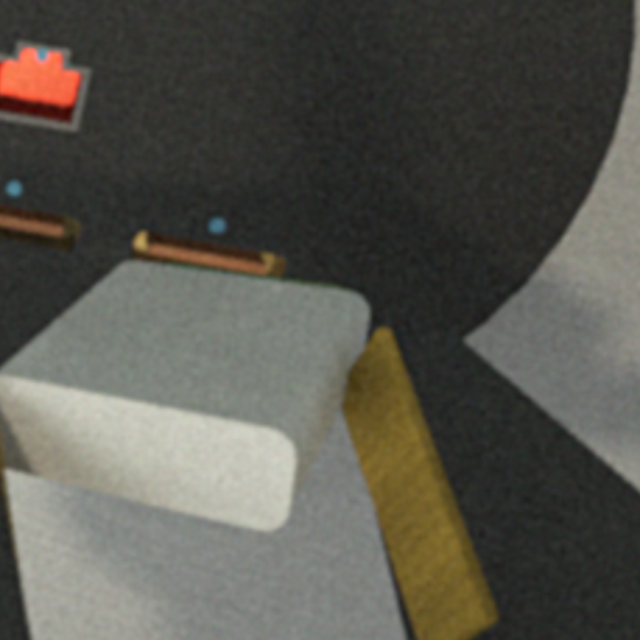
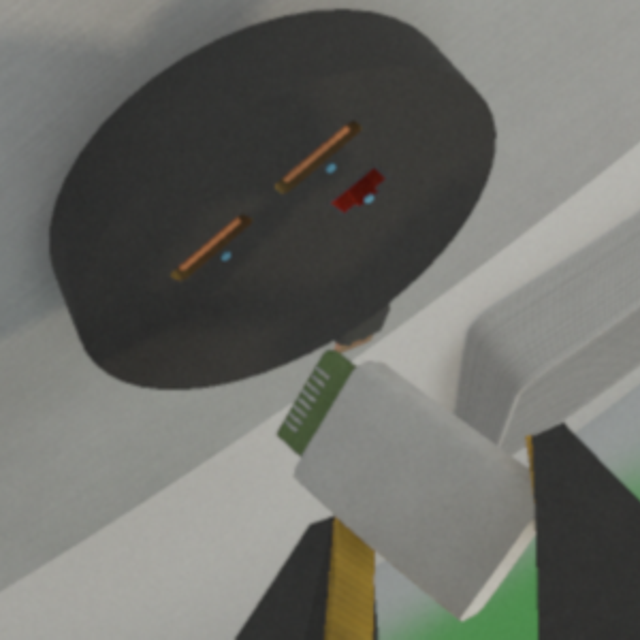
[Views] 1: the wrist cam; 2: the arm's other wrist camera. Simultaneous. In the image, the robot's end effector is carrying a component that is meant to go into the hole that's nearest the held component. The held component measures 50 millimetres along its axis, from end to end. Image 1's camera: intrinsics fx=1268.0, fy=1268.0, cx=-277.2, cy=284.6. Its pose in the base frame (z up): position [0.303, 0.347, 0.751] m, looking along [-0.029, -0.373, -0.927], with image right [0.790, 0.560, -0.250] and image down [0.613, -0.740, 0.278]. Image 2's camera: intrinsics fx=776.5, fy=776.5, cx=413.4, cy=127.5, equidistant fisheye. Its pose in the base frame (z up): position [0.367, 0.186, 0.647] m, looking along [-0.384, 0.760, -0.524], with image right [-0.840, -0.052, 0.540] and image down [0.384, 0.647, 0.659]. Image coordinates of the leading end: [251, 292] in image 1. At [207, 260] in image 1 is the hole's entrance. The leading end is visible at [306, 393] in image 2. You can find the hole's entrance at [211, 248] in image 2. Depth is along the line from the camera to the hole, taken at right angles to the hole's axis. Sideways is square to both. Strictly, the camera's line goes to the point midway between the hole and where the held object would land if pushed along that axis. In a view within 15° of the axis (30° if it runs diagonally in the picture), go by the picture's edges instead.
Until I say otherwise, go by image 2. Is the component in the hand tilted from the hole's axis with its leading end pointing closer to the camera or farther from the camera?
Farther
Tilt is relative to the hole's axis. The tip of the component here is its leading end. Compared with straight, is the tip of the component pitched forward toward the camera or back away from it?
The tip is pitched back away from the camera.
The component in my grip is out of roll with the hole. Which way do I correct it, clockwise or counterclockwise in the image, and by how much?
Clockwise, by 8.3°.
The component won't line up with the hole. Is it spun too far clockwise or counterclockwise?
It's spun 8.3° too far counterclockwise.
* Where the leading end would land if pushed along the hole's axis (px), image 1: [218, 222]
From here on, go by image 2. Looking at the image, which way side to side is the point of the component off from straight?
Left
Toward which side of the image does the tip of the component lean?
Left
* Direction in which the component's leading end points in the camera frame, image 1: [0.55, -0.27, 0.79]
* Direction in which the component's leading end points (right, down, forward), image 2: [-0.73, -0.39, 0.57]
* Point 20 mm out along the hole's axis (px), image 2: [254, 325]
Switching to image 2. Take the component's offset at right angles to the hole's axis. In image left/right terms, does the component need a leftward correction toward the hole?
Yes
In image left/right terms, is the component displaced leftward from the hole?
No
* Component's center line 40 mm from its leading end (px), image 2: [466, 524]
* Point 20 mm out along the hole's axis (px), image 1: [223, 300]
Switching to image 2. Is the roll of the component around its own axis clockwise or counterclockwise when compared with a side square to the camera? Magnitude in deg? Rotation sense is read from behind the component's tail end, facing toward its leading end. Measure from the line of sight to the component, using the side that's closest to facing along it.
Counterclockwise, 21.2°
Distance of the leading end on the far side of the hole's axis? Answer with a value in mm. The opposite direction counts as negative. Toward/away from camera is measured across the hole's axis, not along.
+5
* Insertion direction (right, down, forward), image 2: [-0.54, -0.66, 0.52]
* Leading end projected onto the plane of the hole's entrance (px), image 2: [226, 256]
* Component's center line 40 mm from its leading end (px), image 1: [157, 410]
